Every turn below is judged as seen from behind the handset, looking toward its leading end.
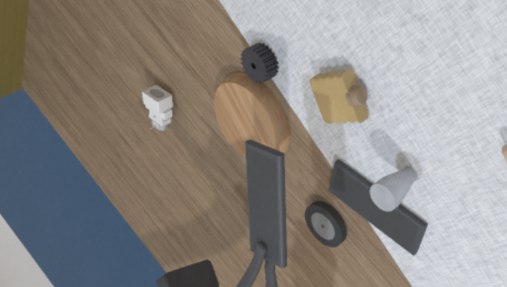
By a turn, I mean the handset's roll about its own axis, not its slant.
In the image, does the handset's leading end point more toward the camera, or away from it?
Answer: Toward
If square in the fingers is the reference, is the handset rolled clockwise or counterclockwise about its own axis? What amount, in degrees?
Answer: Clockwise, 3 deg
